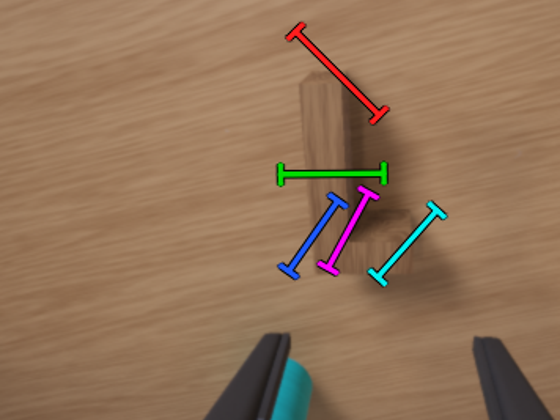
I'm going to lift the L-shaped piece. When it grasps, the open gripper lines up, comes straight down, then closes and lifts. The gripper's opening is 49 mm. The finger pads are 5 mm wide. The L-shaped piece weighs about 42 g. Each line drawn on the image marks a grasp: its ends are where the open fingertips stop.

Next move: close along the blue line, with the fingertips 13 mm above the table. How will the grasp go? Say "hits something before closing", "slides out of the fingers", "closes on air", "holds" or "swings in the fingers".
hits something before closing
